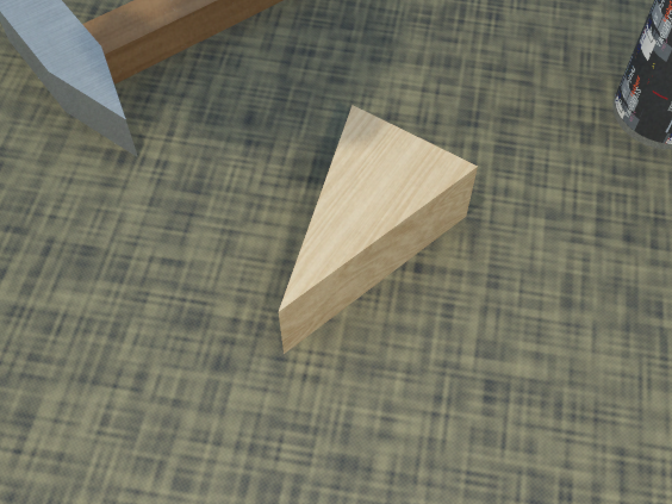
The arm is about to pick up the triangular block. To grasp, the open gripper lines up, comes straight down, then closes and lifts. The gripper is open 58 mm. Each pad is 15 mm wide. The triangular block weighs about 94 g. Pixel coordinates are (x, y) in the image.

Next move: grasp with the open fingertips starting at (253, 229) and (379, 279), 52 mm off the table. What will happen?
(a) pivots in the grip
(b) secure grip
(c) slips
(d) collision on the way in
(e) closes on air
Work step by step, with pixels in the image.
Way in: clear.
Between the pads: nothing. They close 12 mm short of it.
Answer: e
